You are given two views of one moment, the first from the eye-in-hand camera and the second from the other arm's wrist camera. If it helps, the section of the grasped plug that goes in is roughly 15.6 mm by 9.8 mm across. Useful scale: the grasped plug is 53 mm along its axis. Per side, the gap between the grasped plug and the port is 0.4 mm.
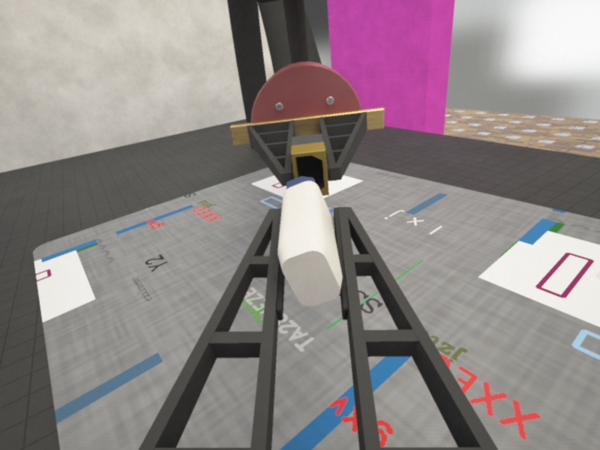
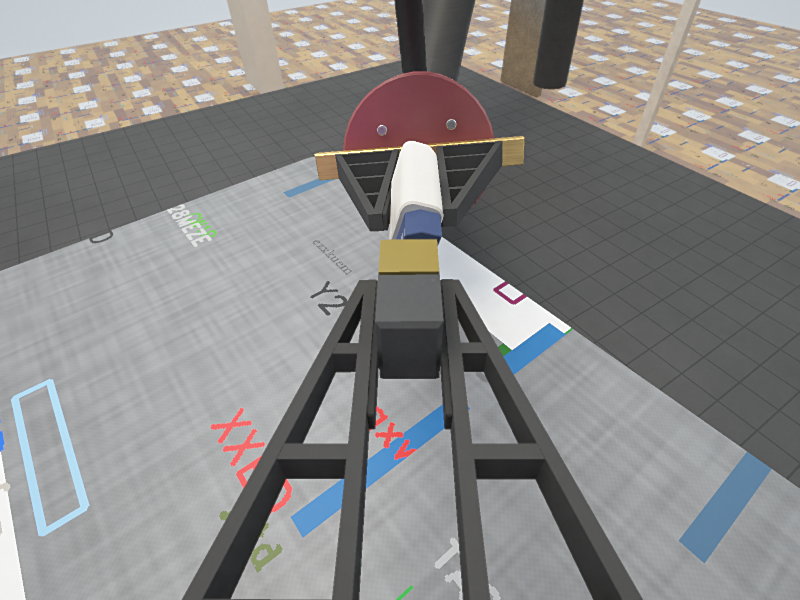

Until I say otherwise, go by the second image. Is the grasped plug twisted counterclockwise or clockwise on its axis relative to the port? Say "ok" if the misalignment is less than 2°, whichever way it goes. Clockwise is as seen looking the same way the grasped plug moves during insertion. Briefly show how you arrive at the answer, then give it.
Across its tip, its midline runs from (399, 250) to (433, 258)
Matched to the port, that would run from (399, 254) to (433, 254)
So it's rolled about 17° counterclockwise
Answer: counterclockwise

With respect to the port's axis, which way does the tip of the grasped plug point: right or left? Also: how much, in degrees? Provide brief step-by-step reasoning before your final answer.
Tip at (416, 254)
50 mm back along its center line: (413, 167)
If it were straight, that would be at (414, 166)
The difference has a component of 0.7 px left
At about 2.78 px/mm, that's 0.7 / 2.78 = 0.3 mm
Its tail end leans asin(0.3 / 50) = 0° that way
Answer: 0°

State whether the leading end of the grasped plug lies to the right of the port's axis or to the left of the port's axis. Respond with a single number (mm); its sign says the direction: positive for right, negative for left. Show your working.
Tip at (416, 254), port at (408, 268)
Gap along the axis ≈ 10.5 mm
Pushed straight in, it lands at (417, 279)
Its miss has a component of 8.1 px right
Scale that way ≈ 3.82 px/mm
Offset = 8.1 / 3.82 = 2.1 mm
Answer: +2.1

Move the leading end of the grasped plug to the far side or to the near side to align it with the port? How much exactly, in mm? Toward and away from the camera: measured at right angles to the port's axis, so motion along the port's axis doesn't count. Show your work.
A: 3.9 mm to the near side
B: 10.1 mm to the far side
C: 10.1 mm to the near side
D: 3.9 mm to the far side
The second image: tip at (416, 254), port at (408, 268)
The first image: tip at (306, 194), port at (310, 175)
Let g be the gap along the axis, d the offset away from the second image's camera, and s the offset to the right in the second image
s ≈ 2.1 mm
In the second image it looks 4.0 mm out along the axis: 0.66 g - 0.75 d + 0.01 s = 4.0
In the first image it looks 7.2 mm out along the axis: 0.34 g + 0.94 d + 0.01 s = 7.2
Solving: g = 10.4 mm, d = 3.9 mm
Answer: A
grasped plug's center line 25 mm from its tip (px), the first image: (308, 225)
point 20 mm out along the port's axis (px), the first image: (312, 194)
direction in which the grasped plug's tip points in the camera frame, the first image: [0.00, -0.48, 0.88]
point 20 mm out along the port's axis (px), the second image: (408, 223)
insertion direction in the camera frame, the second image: [-0.01, 0.71, -0.71]
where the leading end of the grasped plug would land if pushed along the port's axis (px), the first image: (306, 184)
